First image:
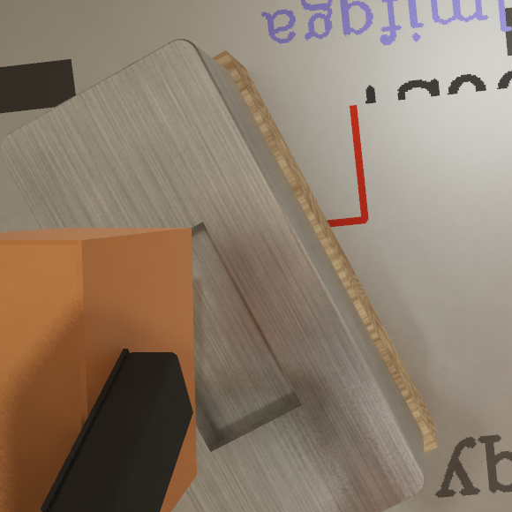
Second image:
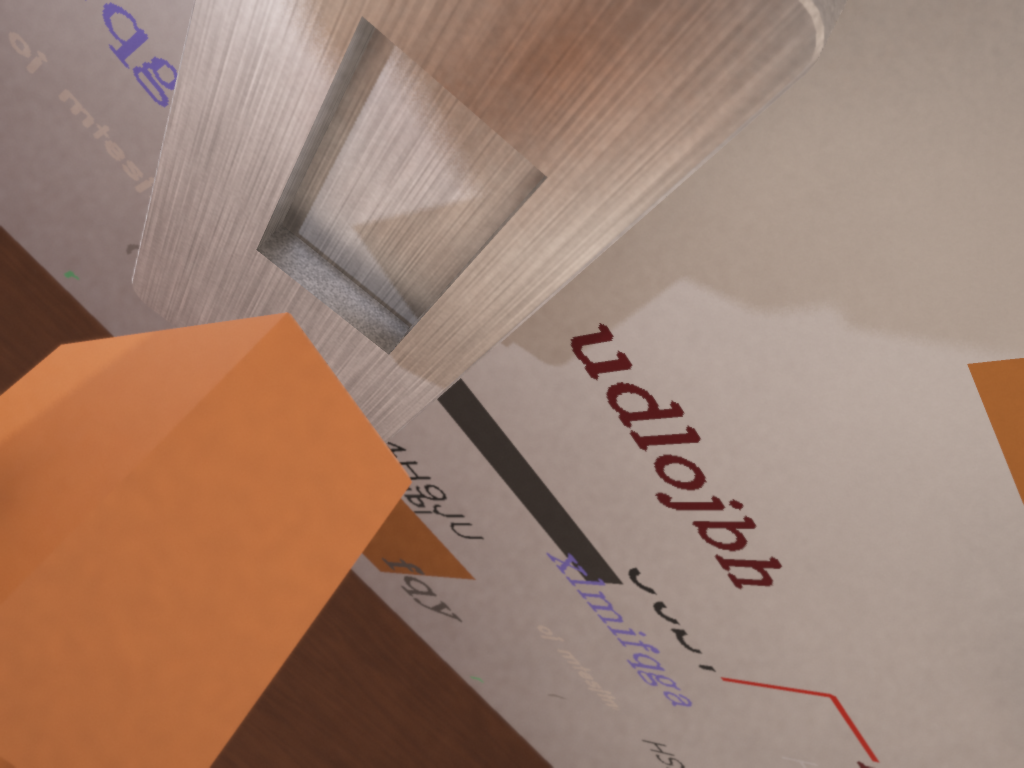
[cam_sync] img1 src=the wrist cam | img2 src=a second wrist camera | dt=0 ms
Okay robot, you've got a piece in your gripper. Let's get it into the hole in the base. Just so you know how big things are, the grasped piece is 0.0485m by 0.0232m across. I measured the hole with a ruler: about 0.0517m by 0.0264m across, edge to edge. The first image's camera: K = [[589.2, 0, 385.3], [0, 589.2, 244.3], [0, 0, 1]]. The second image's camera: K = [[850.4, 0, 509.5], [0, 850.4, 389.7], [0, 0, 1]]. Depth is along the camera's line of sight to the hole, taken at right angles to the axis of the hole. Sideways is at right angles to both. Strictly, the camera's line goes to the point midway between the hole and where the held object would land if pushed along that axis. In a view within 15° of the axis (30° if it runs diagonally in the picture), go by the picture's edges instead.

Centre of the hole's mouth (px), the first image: (206, 338)
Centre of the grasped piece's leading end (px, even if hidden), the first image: (135, 352)
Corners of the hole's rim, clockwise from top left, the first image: (111, 271), (202, 221), (302, 405), (210, 452)
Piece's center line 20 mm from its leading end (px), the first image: (82, 383)
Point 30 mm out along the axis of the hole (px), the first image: (155, 371)
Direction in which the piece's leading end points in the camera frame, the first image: [0.00, -0.07, 1.00]
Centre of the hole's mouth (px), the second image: (378, 219)
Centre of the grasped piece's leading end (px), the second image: (222, 403)
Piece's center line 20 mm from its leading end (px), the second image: (99, 533)
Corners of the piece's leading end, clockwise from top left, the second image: (68, 344), (290, 313), (408, 475), (178, 463)
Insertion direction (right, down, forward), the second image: [0.44, -0.70, 0.56]
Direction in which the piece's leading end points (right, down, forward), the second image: [0.46, -0.67, 0.58]
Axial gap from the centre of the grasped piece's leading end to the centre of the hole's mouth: 32.3 mm
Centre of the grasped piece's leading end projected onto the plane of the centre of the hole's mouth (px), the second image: (368, 240)
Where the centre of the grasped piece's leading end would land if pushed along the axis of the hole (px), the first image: (195, 320)
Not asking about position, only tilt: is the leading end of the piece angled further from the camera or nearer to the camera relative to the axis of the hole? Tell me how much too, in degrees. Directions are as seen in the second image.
1 degree further
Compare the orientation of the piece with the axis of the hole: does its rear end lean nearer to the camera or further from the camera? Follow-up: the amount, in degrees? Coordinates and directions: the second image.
1 degree nearer
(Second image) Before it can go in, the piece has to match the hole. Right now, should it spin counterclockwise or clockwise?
counterclockwise
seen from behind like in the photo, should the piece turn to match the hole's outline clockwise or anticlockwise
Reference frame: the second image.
anticlockwise
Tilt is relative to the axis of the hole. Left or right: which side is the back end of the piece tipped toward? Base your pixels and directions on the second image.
Left
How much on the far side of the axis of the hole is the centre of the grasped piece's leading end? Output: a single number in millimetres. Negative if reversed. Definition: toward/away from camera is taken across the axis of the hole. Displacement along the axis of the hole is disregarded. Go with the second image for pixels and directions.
5.1
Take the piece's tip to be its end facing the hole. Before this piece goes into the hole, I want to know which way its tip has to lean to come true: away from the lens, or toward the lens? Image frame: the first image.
Toward the lens
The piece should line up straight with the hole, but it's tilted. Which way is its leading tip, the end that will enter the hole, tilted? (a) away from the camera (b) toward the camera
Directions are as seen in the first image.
a
